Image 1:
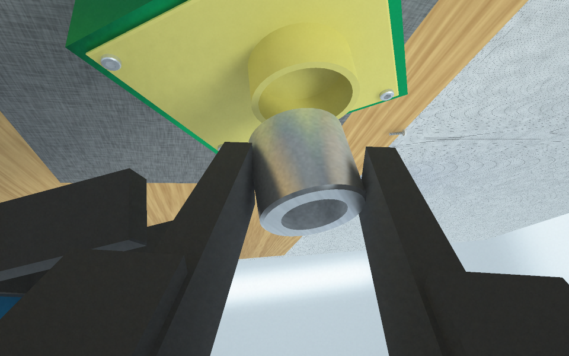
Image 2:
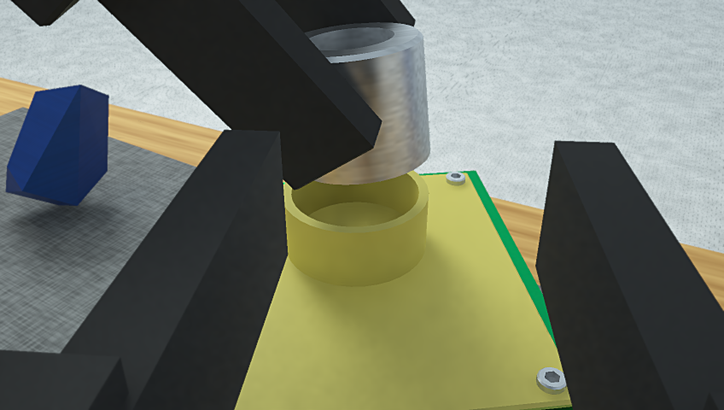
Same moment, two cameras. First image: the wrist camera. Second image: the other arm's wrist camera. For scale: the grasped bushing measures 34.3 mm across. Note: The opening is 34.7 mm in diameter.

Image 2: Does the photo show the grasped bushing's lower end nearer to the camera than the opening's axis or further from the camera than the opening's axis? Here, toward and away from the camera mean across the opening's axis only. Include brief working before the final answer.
Image 2: leading end at (362, 154), opening at (355, 190)
Image 1: leading end at (295, 142), opening at (305, 102)
Let g be the gap along the axis, d the offset away from image 2's camera, and s the offset to the right in image 2
s ≈ 1.9 mm
In image 2 it looks 8.9 mm out along the axis: 0.85 g + 0.52 d = 8.9
In image 1 it looks -6.0 mm across the axis (right is positive): 0.99 d + 0.11 s = -6.0
Solving: g = 14.3 mm, d = -6.3 mm
Answer: Nearer

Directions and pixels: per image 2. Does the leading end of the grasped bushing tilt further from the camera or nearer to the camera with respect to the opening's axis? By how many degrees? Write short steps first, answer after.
Leading end at (362, 154)
20 mm back along its center line: (353, 77)
If it were straight, that would be at (361, 79)
The difference has a component of 3.2 px further from the camera
At about 1.59 px/mm, that's 3.2 / 1.59 = 2.0 mm
Its back end leans asin(2.0 / 20) = 6° that way, so its leading end points nearer to the camera
Answer: Nearer, 6°

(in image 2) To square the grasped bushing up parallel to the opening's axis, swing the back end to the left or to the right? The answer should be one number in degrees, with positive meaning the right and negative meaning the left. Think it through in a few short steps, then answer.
Leading end at (362, 154)
20 mm back along its center line: (353, 77)
If it were straight, that would be at (361, 79)
The difference has a component of 8.6 px to the left
At about 4.23 px/mm, that's 8.6 / 4.23 = 2.0 mm
Its back end leans asin(2.0 / 20) = 6° that way, so its leading end points to the right
Answer: 6

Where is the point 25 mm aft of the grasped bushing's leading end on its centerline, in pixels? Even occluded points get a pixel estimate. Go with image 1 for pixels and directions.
(311, 203)

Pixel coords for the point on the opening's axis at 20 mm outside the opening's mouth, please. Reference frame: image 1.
(313, 149)

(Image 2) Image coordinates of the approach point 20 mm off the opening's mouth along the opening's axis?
(354, 123)

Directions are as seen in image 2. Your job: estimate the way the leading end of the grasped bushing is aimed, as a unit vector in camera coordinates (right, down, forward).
[0.10, 0.89, 0.45]

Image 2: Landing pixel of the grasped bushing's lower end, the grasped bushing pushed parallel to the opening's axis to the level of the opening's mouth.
(362, 202)

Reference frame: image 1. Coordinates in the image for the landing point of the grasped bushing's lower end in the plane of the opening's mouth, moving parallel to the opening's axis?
(290, 109)
